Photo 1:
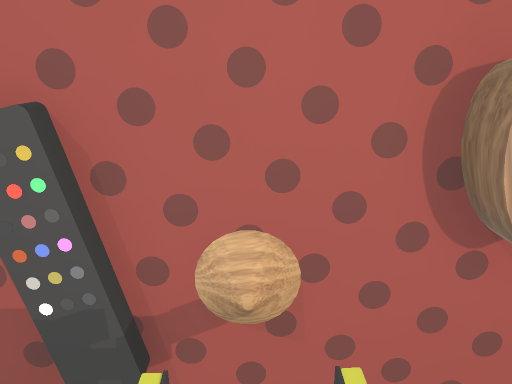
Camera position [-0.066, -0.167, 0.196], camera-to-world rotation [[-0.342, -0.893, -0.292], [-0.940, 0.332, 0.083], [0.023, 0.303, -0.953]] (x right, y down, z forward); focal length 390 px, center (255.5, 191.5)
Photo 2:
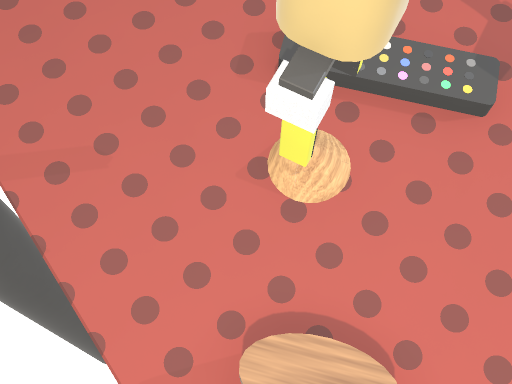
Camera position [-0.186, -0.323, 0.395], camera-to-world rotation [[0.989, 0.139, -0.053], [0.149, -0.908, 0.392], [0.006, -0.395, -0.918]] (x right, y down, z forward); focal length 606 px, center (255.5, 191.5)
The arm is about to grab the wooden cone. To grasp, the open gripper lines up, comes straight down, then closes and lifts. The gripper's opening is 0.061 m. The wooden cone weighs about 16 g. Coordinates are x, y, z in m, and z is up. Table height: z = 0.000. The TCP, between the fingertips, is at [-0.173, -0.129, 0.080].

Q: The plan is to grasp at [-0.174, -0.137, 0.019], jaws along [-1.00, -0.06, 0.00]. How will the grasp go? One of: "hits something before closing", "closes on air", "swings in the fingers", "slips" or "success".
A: slips
